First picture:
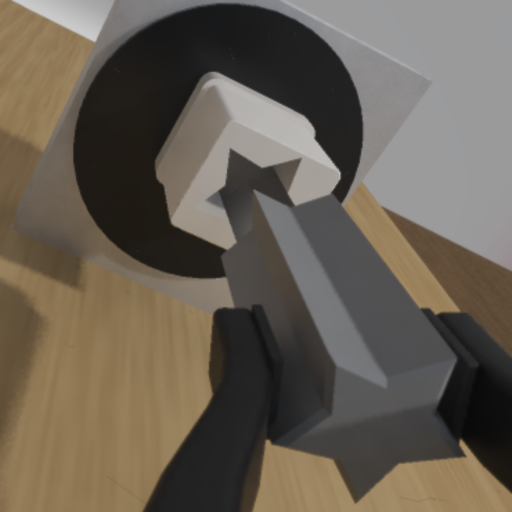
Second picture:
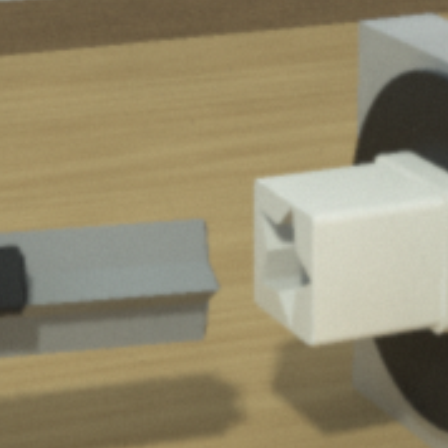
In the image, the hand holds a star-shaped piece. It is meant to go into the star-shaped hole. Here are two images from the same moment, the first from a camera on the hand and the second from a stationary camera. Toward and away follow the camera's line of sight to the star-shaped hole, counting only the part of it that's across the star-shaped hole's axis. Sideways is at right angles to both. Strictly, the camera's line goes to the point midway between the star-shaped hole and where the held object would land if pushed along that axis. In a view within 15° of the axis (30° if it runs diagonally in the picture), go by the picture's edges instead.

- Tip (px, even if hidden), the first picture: [284, 239]
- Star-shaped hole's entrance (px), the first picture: [254, 198]
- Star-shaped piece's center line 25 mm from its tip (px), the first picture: [304, 280]
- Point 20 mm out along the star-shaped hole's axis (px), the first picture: [267, 228]
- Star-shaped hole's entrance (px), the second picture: [282, 261]
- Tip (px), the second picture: [200, 274]
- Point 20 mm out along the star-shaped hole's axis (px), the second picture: [214, 271]
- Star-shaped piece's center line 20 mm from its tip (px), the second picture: [128, 280]
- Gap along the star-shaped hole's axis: 25 mm
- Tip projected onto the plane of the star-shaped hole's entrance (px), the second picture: [288, 262]
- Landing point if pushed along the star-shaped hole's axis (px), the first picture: [265, 200]

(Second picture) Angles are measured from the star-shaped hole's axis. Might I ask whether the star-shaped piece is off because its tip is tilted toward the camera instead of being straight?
Yes

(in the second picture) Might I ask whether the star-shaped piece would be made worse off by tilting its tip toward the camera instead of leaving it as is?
Yes

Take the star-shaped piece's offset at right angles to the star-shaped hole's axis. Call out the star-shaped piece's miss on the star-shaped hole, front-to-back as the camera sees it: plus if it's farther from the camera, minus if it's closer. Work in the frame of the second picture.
-4 mm

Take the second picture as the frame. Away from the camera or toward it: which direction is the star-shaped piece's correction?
Away from the camera.

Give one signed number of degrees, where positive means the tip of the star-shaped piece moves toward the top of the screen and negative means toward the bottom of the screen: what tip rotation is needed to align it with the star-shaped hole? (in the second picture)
3.7

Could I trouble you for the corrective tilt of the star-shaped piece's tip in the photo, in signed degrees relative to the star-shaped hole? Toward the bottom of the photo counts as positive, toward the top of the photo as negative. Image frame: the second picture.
-3.7°

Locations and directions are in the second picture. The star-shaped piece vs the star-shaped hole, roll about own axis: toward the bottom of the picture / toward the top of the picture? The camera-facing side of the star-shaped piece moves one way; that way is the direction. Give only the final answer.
Up

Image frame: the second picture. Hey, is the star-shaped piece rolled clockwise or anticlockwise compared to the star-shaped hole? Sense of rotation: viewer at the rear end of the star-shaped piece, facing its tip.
Anticlockwise

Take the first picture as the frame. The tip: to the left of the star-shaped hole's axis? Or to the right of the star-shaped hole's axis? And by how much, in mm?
3 mm right

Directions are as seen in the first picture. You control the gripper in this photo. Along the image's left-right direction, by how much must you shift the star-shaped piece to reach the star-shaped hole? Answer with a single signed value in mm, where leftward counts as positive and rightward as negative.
+3 mm
